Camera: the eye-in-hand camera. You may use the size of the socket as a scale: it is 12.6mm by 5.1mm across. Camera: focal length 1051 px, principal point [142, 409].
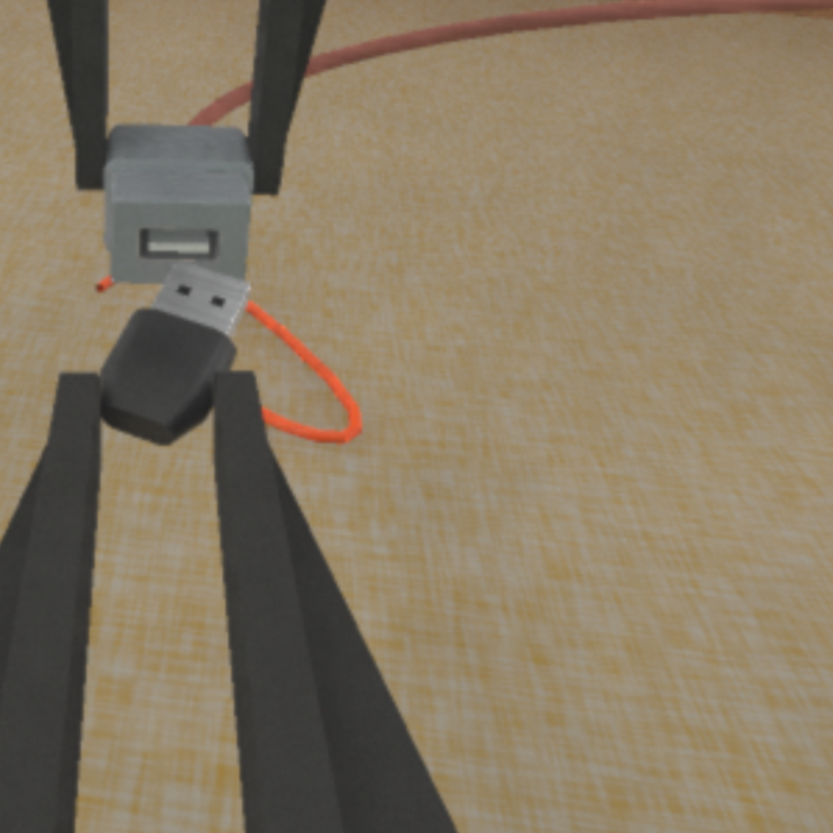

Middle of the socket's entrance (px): [179, 244]
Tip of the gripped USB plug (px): [212, 281]
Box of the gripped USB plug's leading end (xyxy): [174, 258, 252, 303]
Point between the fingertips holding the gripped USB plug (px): [157, 400]
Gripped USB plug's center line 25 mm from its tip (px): [150, 400]
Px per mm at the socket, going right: 6.3
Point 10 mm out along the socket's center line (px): [180, 271]
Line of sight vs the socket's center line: 24°
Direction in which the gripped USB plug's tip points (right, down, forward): [0.38, -0.73, 0.57]
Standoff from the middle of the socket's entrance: 11.1 mm
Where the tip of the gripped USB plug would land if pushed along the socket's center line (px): [209, 250]

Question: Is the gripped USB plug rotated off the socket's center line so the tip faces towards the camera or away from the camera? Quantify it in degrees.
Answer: Towards, 16°

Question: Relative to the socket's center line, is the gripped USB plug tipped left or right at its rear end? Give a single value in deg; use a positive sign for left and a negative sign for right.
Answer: +24

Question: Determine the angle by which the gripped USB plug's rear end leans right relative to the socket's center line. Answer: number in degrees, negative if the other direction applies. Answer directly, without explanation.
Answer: -24

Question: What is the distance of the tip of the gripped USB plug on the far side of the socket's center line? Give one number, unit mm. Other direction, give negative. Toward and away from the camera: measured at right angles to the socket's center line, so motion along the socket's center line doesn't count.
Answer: +1.5

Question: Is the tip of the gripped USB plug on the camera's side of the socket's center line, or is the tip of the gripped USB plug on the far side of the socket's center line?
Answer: Far side

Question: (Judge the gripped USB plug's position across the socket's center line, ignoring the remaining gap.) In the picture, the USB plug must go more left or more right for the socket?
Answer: More left

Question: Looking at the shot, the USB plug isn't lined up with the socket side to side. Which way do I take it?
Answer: Left

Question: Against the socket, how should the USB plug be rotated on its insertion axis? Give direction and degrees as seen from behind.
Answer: Anticlockwise 5°

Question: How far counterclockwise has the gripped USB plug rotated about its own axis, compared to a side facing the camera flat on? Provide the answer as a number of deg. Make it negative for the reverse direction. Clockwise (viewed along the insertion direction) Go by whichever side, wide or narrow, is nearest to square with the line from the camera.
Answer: +14
